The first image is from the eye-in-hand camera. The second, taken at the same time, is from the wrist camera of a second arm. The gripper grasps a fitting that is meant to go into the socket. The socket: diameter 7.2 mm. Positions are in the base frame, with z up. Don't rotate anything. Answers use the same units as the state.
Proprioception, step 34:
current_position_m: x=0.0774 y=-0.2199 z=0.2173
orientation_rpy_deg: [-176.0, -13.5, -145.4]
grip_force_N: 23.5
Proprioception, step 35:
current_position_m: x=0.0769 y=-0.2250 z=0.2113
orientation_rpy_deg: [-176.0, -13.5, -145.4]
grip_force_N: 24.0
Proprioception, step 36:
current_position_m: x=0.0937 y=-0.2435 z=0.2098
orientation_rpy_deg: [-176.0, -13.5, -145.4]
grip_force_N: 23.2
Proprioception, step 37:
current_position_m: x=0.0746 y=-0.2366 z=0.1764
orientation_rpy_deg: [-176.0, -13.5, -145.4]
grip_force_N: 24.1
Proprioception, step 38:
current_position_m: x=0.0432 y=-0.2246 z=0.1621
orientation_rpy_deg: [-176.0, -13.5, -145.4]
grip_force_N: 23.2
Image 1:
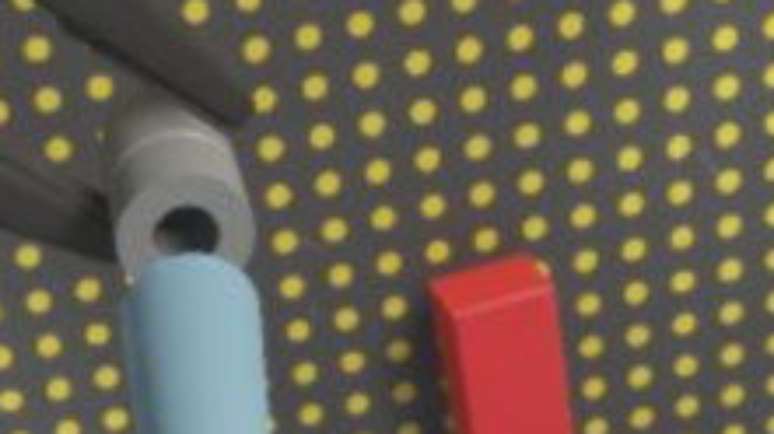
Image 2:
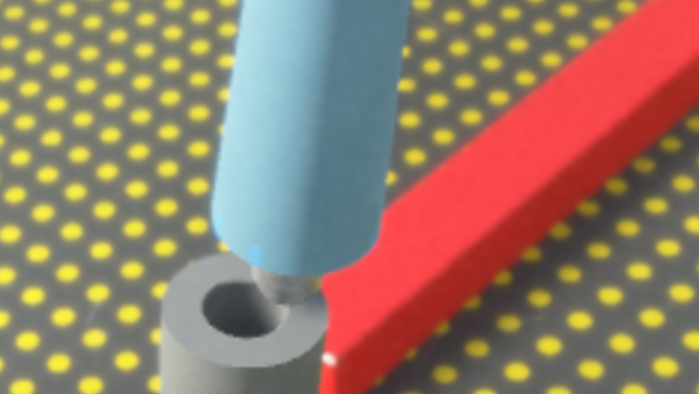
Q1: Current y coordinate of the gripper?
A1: -0.2246

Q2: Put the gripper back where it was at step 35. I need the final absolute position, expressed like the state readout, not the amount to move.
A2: x=0.0769 y=-0.2250 z=0.2113
